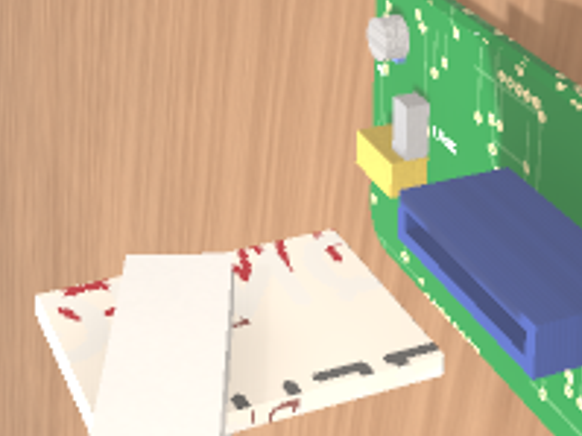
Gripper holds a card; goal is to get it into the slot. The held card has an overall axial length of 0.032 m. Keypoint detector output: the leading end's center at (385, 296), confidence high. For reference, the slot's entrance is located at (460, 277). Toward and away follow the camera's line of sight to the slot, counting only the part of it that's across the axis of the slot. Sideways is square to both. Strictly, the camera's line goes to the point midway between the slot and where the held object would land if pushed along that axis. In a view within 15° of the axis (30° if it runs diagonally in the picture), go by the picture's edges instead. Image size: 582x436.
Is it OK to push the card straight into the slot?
Yes. It's lined up and straight, so push it straight in.
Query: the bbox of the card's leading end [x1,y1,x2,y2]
[334, 228, 445, 374]
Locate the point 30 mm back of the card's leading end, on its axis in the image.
(88, 369)
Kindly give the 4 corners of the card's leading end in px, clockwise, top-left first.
(334, 228), (445, 354), (444, 374), (334, 246)
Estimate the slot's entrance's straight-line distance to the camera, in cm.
15.4 cm
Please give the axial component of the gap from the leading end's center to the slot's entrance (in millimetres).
8.5 mm
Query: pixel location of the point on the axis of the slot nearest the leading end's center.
(385, 295)
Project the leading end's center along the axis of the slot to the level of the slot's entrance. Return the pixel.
(461, 278)
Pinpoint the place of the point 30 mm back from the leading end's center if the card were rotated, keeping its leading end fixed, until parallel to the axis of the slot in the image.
(88, 367)
